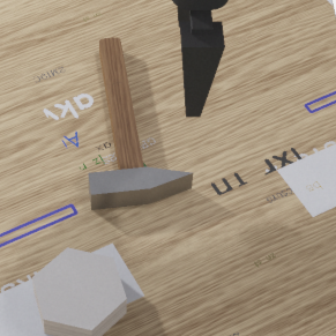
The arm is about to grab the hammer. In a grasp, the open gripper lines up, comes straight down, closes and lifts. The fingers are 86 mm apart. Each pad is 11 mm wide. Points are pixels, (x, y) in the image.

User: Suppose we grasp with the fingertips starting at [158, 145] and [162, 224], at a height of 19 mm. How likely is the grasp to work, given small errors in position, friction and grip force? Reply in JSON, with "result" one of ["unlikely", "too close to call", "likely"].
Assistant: {"result": "likely"}
